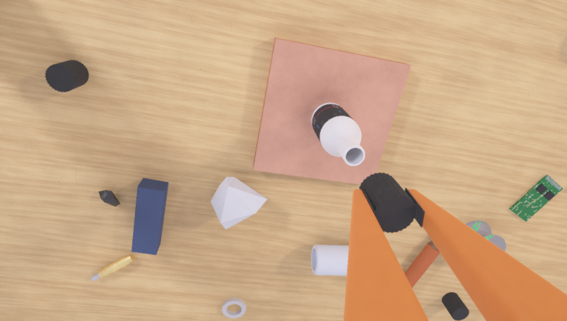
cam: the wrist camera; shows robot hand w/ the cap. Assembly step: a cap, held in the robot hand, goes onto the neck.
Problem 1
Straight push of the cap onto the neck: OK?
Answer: Yes. It's lined up and straight, so push it straight on.
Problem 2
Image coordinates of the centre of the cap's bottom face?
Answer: (377, 189)
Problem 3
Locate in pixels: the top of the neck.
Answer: (354, 156)
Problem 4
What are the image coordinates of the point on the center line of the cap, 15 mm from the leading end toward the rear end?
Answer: (388, 205)
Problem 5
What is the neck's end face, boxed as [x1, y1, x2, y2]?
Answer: [343, 145, 365, 166]
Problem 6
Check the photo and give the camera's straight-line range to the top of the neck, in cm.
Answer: 22.0 cm
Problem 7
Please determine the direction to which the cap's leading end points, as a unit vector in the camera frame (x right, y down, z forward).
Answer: [-0.09, -0.41, 0.91]
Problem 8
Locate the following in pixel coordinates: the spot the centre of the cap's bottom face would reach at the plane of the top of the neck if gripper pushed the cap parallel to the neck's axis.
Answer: (353, 156)
